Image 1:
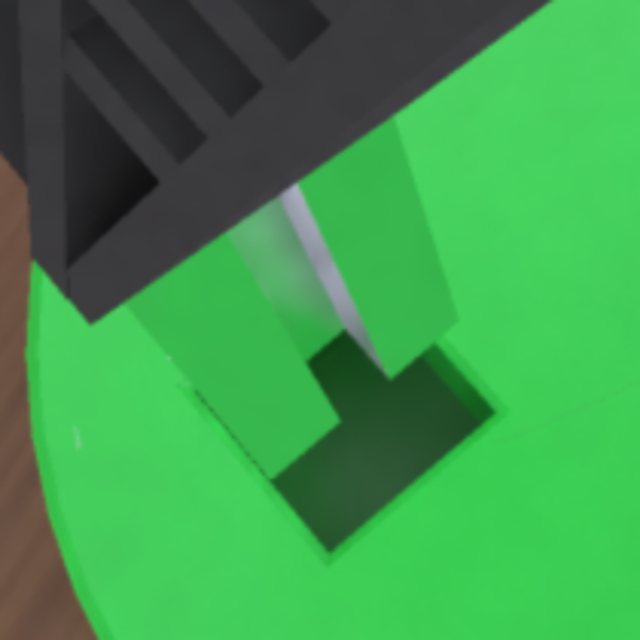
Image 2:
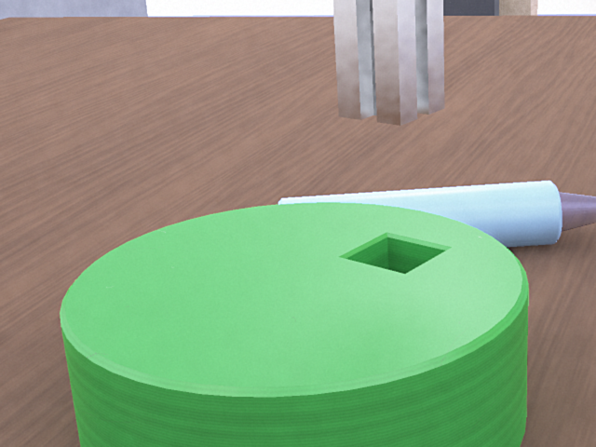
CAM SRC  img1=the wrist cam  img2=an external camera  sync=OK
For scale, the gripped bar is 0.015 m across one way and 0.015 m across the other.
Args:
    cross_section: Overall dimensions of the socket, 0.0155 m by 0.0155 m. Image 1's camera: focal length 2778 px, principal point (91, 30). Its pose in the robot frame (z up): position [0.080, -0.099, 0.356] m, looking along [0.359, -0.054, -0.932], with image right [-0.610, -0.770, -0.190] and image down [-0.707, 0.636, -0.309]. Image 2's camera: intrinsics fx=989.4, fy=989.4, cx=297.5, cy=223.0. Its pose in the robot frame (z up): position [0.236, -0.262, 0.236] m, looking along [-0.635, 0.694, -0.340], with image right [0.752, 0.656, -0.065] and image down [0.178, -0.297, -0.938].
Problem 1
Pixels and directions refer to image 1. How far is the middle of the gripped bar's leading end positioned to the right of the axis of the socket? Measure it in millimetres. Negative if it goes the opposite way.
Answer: -0.2
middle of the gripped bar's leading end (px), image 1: (286, 308)
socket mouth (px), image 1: (341, 398)
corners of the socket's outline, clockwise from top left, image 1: (190, 386), (354, 249), (496, 410), (328, 552)
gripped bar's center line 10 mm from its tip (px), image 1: (265, 271)
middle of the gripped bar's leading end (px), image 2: (391, 112)
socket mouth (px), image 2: (395, 252)
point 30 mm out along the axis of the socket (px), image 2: (390, 111)
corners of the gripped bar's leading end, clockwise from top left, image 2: (338, 116), (383, 100), (444, 108), (400, 125)
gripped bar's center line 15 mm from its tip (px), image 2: (389, 36)
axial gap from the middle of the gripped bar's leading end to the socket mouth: 29.8 mm
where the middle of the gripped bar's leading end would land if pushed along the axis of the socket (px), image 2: (396, 251)
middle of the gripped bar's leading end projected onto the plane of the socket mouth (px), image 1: (338, 398)
